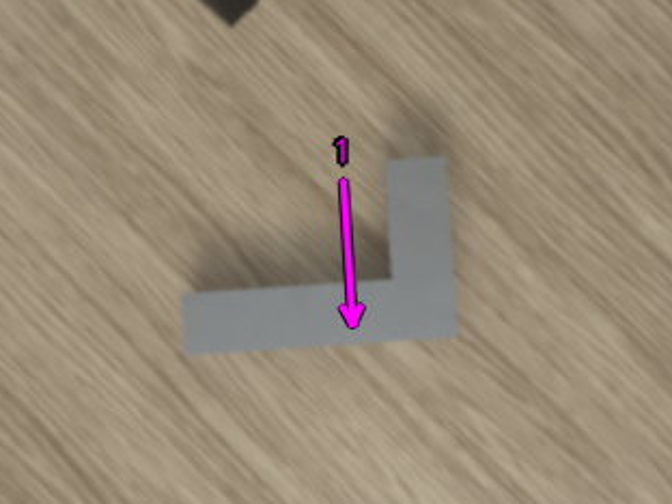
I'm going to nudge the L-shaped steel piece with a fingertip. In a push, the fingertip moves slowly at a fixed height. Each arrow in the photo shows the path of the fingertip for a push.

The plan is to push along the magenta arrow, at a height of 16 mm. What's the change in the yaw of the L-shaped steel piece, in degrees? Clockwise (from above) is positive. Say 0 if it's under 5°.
0
